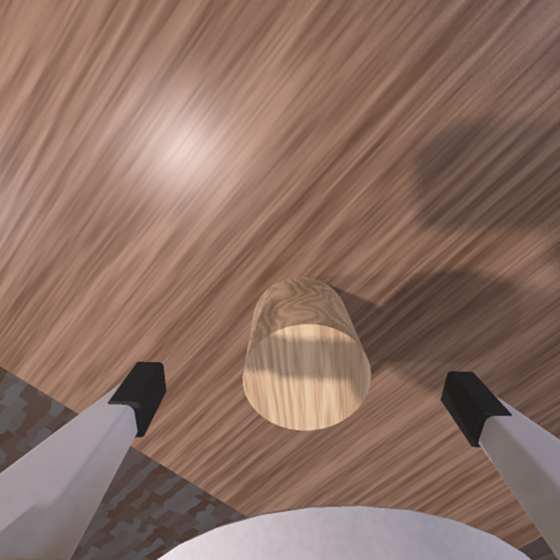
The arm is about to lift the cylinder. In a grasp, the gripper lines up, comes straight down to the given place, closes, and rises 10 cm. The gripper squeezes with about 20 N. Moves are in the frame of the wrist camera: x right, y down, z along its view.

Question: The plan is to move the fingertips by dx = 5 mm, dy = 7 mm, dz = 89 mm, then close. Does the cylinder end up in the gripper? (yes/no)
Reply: yes

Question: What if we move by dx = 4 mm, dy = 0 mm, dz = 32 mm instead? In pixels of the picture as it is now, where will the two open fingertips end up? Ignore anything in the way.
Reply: (201, 354) and (413, 361)

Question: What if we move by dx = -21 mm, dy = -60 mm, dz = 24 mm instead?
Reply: (136, 210) and (362, 218)
